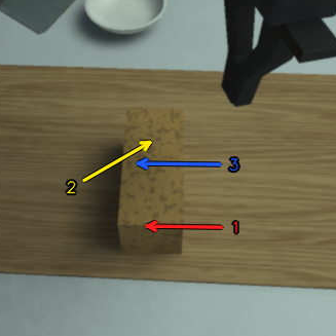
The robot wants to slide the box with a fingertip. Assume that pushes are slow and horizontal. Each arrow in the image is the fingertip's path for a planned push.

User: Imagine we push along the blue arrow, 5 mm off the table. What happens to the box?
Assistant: It slides, and turns counterclockwise by about 40° (seen from above).
